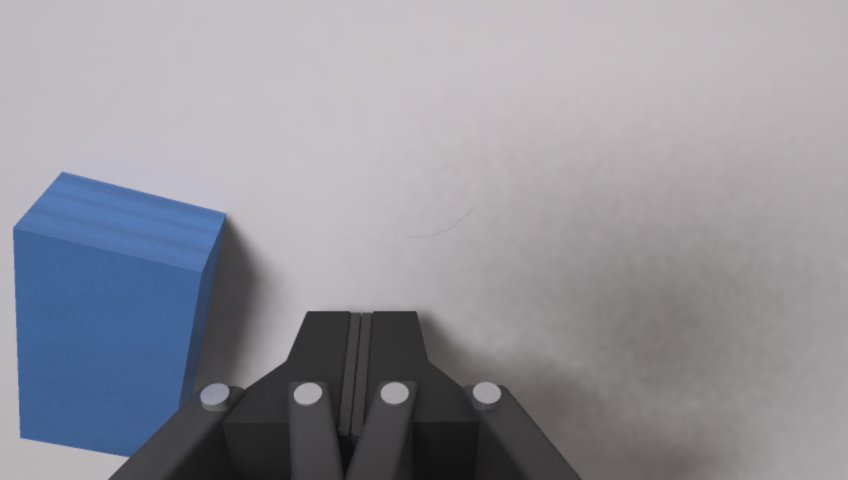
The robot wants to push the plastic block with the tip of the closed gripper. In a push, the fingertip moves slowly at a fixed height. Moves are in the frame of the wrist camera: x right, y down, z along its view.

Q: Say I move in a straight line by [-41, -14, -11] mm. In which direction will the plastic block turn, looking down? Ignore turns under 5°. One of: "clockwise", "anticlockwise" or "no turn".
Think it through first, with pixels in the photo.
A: The push goes from [364, 351] to [141, 287].
In the photo, it goes mostly left.
The center of mass is at [119, 329]. Projected to the push's height, it's at [125, 318].
The push's line passes above the center of mass.
Pushing left, above the center of mass, turns it counterclockwise.
Answer: anticlockwise
